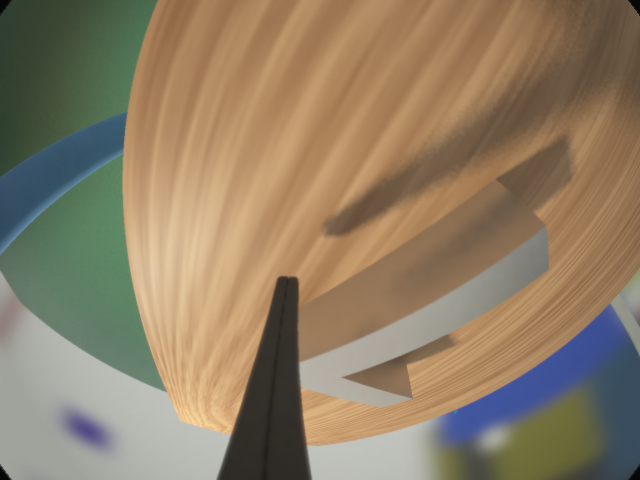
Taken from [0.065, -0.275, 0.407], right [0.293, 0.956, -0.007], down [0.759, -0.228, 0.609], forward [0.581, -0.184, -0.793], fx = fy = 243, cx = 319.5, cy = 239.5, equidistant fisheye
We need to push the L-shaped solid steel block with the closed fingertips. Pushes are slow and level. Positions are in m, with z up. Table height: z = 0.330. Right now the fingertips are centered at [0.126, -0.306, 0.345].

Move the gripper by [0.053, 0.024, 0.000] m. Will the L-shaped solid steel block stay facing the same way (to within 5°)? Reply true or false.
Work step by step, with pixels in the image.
The push goes from [288, 281] to [372, 337].
In the image, it goes mostly right.
The center of mass is at [377, 343].
The push's line passes through the center of mass.
Pushing right, through the center of mass, slides it with almost no turn.
Answer: true

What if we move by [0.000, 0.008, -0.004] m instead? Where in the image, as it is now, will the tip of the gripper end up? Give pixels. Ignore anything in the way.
[310, 269]

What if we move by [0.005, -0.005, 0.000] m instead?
[283, 292]

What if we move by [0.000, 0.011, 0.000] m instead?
[317, 275]
